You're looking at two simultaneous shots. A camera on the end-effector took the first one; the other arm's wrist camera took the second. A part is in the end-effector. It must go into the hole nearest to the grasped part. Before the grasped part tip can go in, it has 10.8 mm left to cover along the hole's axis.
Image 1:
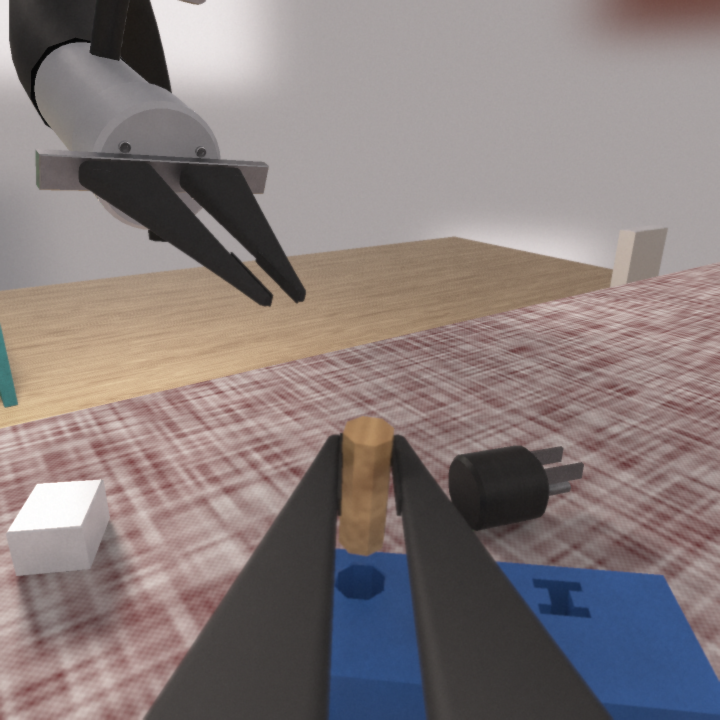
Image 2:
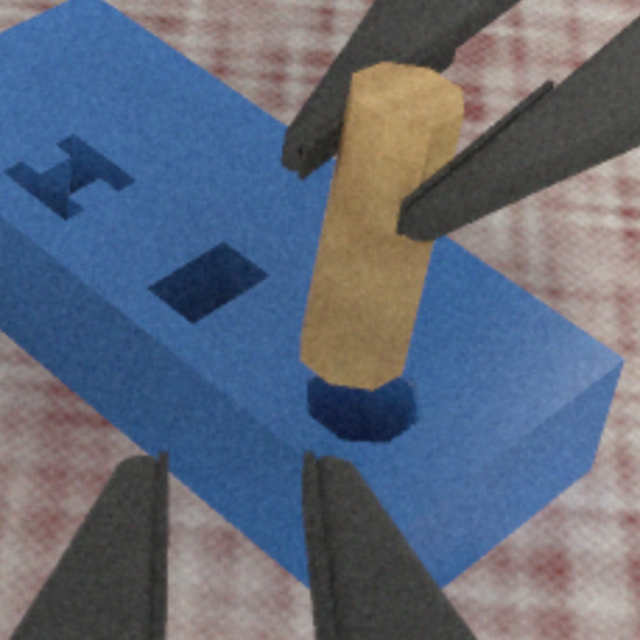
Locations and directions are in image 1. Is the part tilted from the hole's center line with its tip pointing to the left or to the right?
left
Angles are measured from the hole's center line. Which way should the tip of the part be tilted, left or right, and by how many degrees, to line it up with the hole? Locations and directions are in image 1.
Right, 2 degrees
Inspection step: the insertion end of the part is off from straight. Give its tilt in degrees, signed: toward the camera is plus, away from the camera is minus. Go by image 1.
-7°
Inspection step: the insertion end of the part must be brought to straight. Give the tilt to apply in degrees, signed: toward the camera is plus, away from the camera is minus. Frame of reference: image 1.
7°
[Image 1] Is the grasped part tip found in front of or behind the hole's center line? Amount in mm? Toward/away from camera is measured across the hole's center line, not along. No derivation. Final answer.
behind, 4.4 mm
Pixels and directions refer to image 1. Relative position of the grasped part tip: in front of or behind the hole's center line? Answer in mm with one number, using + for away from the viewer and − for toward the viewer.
4.4
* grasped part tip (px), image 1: (361, 538)
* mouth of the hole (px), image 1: (360, 580)
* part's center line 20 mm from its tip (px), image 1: (365, 481)
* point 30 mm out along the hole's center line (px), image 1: (362, 488)
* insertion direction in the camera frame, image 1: [-0.01, 0.93, 0.37]
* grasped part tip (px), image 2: (351, 354)
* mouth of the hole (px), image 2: (362, 399)
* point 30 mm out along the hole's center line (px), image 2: (397, 215)
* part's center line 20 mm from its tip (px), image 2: (381, 216)
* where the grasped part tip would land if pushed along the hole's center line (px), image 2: (339, 417)
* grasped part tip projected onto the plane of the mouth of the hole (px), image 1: (361, 569)
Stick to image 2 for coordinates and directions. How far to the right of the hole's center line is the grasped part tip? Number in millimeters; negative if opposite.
-2.3
